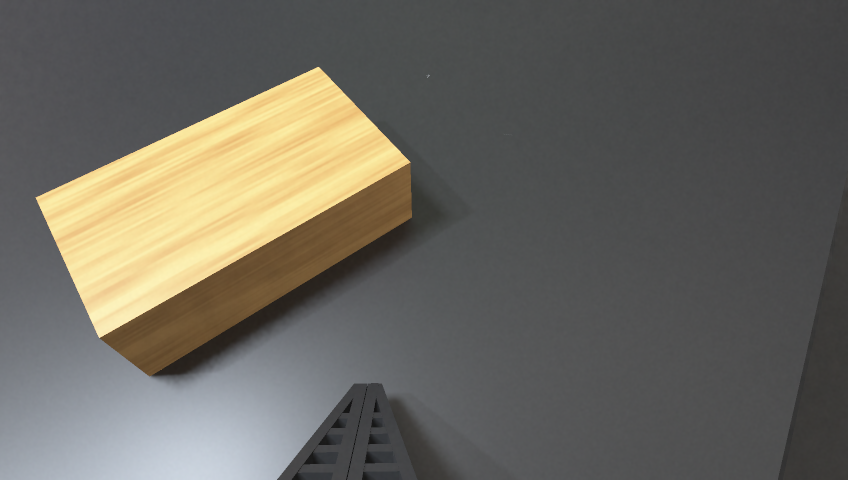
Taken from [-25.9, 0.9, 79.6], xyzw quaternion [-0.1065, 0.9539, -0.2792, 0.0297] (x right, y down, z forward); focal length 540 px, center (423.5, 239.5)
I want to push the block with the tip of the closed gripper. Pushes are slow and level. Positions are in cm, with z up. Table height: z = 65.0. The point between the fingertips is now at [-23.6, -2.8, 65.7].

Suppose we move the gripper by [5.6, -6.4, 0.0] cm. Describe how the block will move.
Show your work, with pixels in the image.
The push goes from [368, 395] to [259, 172].
In the image, it goes mostly up.
The center of mass is at [241, 208]. Projected to the push's height, it's at [247, 220].
The push's line passes right of the center of mass.
Pushing up, right of the center of mass, turns it counterclockwise.
Answer: It slides, and turns counterclockwise by about 35° (seen from above).
